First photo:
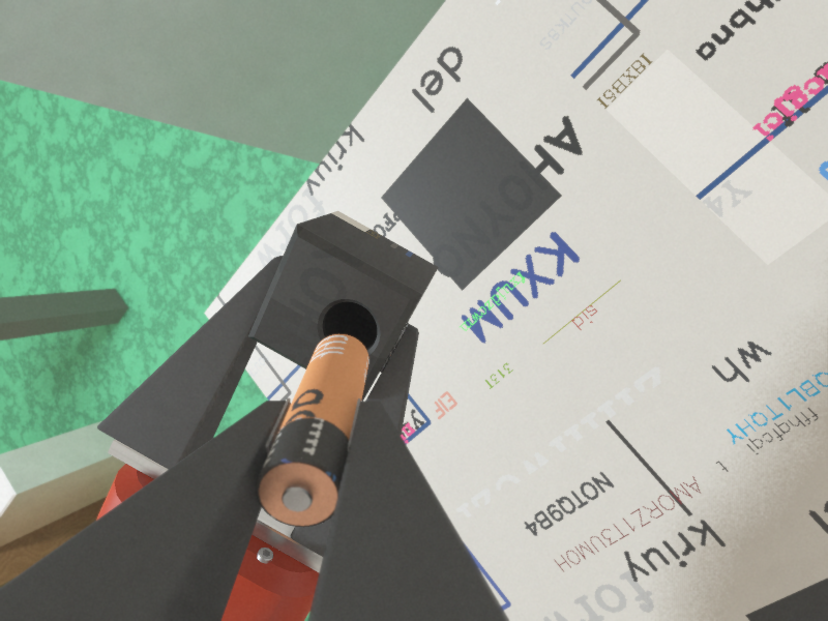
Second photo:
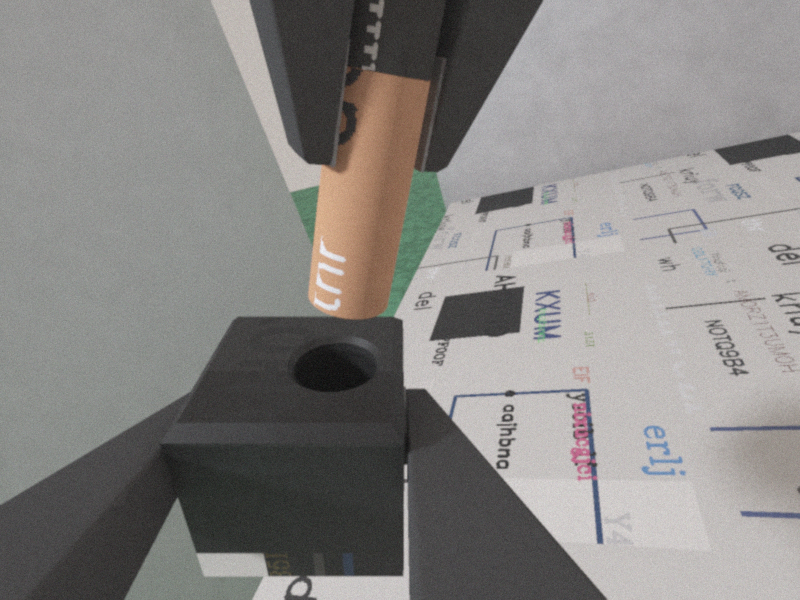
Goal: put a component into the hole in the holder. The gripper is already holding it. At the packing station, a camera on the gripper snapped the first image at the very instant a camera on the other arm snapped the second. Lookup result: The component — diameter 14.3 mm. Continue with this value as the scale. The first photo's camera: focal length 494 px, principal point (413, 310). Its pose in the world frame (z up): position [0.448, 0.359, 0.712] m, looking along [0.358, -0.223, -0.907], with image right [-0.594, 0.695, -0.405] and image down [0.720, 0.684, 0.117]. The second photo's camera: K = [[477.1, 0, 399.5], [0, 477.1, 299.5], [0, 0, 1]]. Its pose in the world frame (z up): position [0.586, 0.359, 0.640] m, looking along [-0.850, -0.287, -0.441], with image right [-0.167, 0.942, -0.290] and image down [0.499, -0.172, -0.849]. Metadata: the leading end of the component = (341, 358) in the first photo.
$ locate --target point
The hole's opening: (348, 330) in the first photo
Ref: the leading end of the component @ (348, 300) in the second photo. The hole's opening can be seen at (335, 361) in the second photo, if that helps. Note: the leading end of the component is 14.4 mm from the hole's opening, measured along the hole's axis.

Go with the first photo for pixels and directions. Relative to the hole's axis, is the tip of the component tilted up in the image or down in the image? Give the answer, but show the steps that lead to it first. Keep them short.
Tip at (341, 358)
50 mm back along its center line: (298, 495)
If it were straight, that would be at (247, 475)
The difference has a component of 17.6 px down in the image
At about 5.21 px/mm, that's 17.6 / 5.21 = 3.4 mm
Its rear end leans asin(3.4 / 50) = 4° that way, so its tip points up in the image
Answer: Up
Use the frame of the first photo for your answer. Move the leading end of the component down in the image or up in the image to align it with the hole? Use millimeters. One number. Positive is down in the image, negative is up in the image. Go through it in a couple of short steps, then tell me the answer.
Tip at (341, 358), hole at (348, 330)
Gap along the axis ≈ 14.4 mm
Pushed straight in, it lands at (357, 339)
Its miss has a component of 8.6 px down in the image
Scale that way ≈ 3.29 px/mm
Offset = 8.6 / 3.29 = 2.6 mm
Answer: -2.6
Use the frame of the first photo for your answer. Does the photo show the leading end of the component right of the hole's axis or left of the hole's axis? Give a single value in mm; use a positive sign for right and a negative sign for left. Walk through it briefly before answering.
Tip at (341, 358), hole at (348, 330)
Gap along the axis ≈ 14.4 mm
Pushed straight in, it lands at (357, 339)
Its miss has a component of 8.4 px right
Scale that way ≈ 3.38 px/mm
Offset = 8.4 / 3.38 = 2.5 mm
Answer: 2.5
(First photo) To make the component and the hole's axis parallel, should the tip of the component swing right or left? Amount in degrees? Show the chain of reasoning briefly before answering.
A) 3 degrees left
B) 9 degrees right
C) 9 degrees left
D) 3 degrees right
Tip at (341, 358)
50 mm back along its center line: (298, 495)
If it were straight, that would be at (247, 475)
The difference has a component of 47.4 px right
At about 5.75 px/mm, that's 47.4 / 5.75 = 8.2 mm
Its rear end leans asin(8.2 / 50) = 9° that way, so its tip points left
Answer: B
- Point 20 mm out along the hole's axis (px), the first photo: (324, 356)
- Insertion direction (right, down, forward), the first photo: [0.17, -0.29, 0.94]
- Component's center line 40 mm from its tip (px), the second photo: (384, 54)
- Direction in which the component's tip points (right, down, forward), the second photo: [-0.18, 0.87, 0.46]
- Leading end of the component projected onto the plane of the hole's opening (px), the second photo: (352, 364)
